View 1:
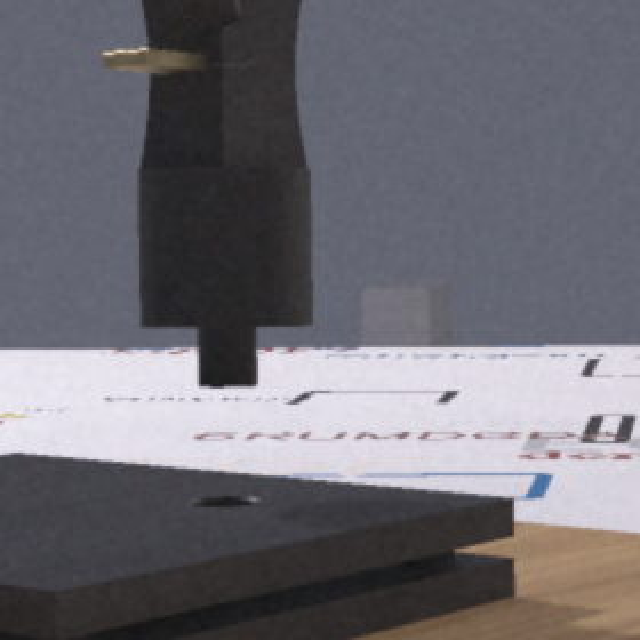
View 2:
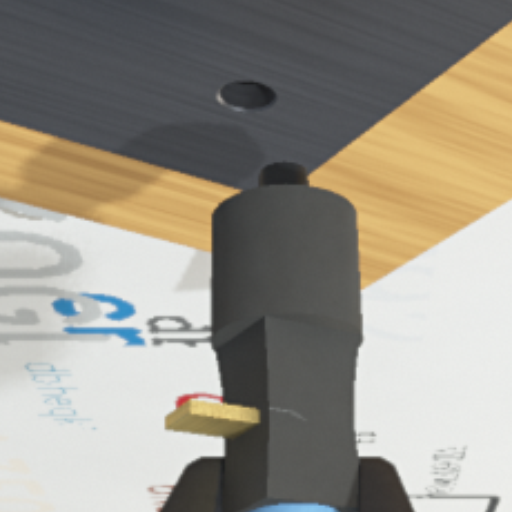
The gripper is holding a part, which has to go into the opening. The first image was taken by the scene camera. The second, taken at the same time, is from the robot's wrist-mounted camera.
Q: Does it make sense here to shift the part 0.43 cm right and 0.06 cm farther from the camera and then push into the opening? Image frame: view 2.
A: Not yet. That move goes the wrong way. Tilt the part's rear end 3° left, pivoting on its tip. Shift the part 0.43 cm left and 0.06 cm farther from the camera. Then slide it straight in.
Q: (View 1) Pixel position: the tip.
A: [228, 386]
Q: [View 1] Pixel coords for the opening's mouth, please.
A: [224, 501]
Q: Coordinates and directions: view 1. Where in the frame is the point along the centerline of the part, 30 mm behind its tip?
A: [222, 43]
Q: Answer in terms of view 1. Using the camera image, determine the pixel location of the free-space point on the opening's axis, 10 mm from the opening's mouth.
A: [221, 386]
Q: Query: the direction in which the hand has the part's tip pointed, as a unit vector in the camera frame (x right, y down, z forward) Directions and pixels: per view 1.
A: [0.01, 1.00, 0.04]
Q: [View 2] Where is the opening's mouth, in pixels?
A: [247, 96]
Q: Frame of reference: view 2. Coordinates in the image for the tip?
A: [283, 173]
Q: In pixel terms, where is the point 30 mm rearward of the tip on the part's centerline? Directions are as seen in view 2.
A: [289, 453]
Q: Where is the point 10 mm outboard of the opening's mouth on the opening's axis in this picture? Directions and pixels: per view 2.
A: [242, 177]
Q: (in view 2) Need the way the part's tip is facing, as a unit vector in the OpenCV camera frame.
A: [-0.06, -0.86, 0.51]
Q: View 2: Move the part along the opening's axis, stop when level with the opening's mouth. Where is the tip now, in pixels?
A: [286, 96]
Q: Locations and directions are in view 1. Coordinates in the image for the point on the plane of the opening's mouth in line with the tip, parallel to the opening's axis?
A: [230, 494]
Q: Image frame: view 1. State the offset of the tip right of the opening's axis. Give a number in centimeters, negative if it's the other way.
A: 0.05
